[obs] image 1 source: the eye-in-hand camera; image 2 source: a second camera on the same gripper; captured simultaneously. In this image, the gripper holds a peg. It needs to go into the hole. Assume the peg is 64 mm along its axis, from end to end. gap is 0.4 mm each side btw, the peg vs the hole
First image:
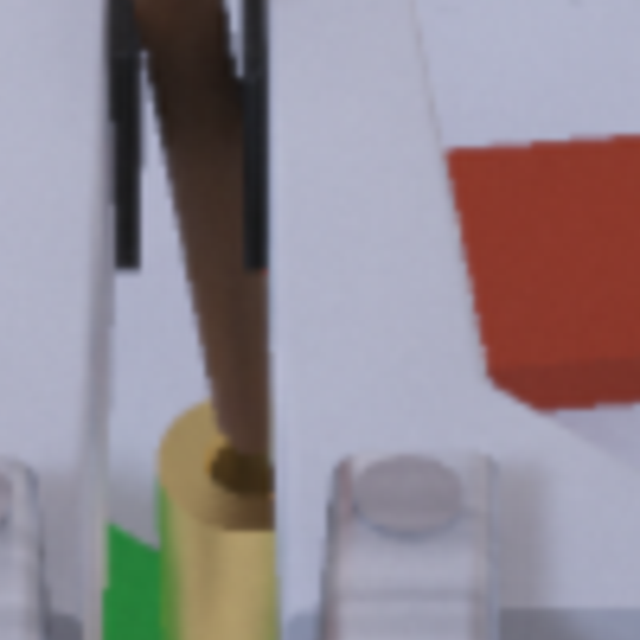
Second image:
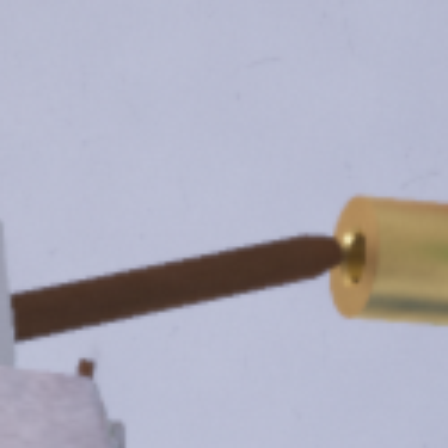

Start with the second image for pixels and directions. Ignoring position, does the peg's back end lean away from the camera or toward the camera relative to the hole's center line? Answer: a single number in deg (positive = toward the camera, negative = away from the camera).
+16

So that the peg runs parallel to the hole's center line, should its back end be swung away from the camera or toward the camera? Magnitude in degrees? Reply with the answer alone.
Away, 16 degrees

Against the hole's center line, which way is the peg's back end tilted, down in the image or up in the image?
Down
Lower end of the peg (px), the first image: [253, 430]
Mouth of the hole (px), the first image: [253, 459]
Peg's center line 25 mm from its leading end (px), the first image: [225, 266]
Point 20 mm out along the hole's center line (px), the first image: [252, 245]
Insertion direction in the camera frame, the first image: [0.02, 0.76, 0.65]
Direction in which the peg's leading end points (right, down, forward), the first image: [0.09, 0.49, 0.87]
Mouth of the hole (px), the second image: [353, 256]
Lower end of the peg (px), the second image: [332, 251]
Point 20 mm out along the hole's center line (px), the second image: [173, 242]
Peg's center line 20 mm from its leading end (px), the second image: [174, 284]
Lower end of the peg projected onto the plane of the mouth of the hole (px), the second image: [351, 253]
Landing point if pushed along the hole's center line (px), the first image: [253, 452]
